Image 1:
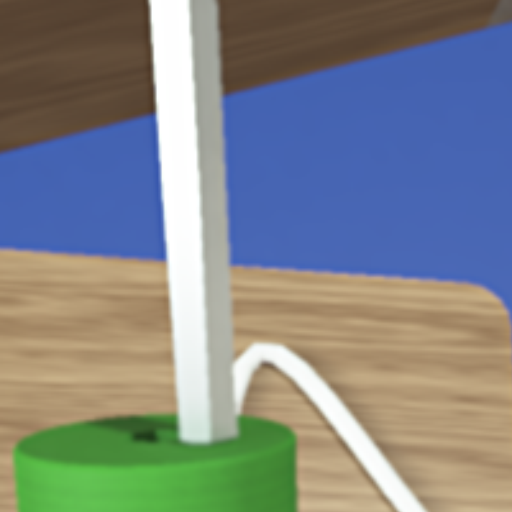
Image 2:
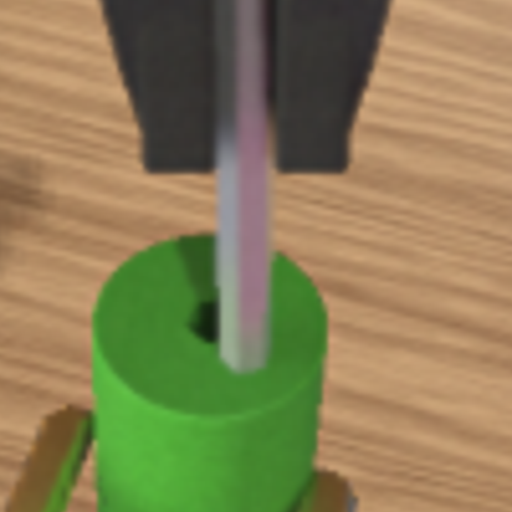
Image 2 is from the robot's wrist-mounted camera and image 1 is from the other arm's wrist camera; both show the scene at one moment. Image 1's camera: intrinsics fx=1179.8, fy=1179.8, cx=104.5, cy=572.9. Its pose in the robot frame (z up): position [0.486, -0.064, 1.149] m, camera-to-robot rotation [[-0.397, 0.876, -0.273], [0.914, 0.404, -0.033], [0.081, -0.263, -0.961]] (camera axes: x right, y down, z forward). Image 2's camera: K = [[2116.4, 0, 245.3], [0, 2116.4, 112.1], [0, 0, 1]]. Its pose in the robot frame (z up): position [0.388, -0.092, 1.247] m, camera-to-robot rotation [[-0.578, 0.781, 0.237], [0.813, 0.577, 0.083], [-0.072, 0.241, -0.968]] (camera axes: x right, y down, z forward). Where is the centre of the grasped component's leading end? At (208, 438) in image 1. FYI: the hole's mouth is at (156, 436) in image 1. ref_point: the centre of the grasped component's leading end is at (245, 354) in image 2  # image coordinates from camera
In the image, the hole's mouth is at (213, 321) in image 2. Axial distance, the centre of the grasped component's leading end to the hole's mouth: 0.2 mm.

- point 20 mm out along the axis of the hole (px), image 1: (144, 158)
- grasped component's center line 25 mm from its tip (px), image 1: (187, 71)
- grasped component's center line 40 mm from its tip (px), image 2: (245, 46)
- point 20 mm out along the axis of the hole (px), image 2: (220, 173)
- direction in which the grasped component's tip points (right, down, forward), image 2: [0.00, 0.66, 0.75]
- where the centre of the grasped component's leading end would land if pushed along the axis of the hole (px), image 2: (245, 355)
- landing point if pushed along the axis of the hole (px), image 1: (208, 440)
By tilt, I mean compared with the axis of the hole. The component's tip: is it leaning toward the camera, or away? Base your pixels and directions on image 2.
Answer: away
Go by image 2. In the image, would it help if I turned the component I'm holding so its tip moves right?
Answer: No
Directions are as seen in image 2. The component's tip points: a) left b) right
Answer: b
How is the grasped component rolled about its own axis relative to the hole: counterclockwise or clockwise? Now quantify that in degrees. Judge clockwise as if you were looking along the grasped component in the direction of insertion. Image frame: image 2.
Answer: Unclear from this view: somewhere between 5.0° clockwise and 25.0° counterclockwise. A closer look or another angle would help.
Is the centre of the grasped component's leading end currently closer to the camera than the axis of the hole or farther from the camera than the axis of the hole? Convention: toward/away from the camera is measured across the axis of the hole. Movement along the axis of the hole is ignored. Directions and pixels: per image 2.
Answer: closer
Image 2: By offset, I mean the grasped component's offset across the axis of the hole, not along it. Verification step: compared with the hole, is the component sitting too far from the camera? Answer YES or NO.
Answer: NO
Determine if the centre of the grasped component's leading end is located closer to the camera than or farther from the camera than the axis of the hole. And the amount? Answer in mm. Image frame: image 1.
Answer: closer, 2.8 mm
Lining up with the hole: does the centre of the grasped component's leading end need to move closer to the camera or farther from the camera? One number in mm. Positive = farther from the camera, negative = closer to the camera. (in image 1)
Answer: 2.8
